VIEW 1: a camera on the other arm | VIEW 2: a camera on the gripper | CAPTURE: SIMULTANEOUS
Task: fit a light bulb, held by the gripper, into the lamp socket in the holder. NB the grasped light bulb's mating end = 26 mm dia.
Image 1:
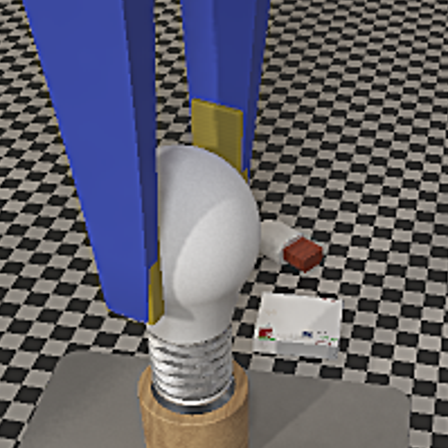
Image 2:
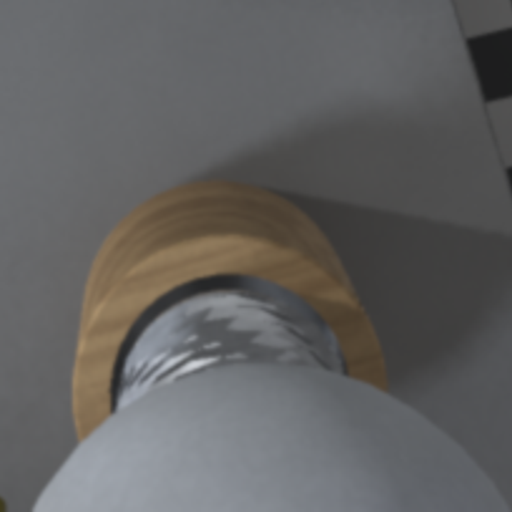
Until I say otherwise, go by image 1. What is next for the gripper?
It's lined up and straight, so slide it straight in.
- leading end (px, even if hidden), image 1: (192,379)
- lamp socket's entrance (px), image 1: (193,384)
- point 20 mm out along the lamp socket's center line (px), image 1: (189,336)
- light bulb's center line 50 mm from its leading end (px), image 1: (182,242)
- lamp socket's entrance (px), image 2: (230,395)
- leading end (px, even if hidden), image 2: (231,401)
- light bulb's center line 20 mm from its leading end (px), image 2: (243,477)
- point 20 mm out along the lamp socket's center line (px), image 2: (242,468)
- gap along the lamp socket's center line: 2.2 mm
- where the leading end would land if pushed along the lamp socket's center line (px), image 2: (230,394)
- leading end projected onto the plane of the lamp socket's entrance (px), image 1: (193,384)
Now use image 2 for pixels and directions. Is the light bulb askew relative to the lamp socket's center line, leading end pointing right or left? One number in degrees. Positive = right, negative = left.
0
